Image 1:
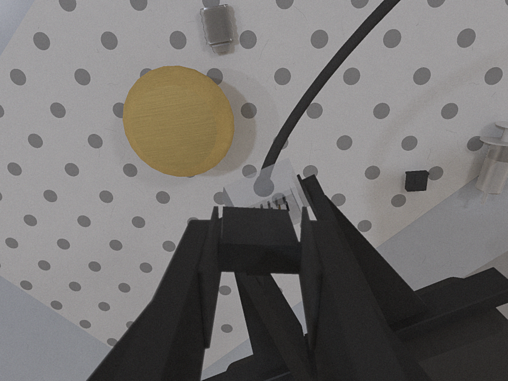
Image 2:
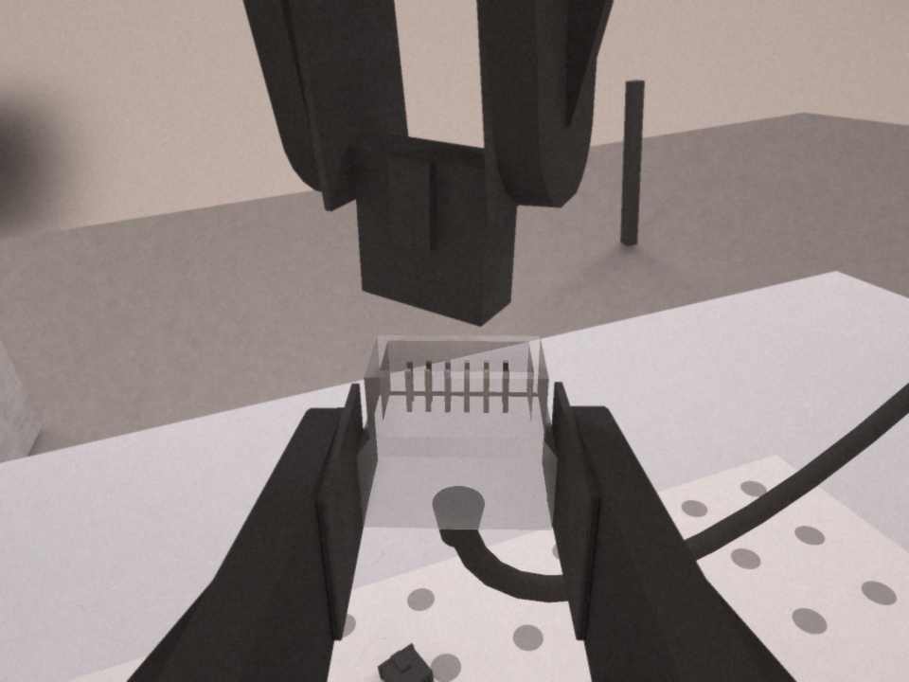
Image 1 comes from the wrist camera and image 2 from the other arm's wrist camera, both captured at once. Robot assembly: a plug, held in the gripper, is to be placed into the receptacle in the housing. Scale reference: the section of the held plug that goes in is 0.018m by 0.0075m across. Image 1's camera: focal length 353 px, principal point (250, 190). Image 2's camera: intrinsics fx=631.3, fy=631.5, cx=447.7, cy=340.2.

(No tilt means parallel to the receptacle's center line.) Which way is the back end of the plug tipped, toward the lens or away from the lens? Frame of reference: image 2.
Toward the lens

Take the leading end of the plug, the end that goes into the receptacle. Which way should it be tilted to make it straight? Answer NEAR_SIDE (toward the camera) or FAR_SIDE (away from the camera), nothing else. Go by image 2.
NEAR_SIDE

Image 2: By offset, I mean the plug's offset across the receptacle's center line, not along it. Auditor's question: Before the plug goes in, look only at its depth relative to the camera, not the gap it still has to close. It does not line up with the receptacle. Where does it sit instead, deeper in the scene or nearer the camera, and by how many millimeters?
Deeper in the scene, 4.3 mm

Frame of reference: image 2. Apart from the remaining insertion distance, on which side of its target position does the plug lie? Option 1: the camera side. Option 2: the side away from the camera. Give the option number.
2

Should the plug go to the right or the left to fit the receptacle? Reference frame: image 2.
It should go to the right.

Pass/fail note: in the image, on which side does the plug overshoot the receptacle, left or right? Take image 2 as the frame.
Left

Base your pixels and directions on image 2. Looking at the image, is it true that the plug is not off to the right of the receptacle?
Yes

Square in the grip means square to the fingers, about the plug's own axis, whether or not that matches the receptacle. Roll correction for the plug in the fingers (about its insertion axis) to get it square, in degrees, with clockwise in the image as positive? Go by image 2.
-6°

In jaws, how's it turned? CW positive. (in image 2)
+6°

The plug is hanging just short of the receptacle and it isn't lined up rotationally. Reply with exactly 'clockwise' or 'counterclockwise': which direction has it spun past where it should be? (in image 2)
clockwise

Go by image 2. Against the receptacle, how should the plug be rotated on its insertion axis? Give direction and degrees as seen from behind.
Anticlockwise 30°
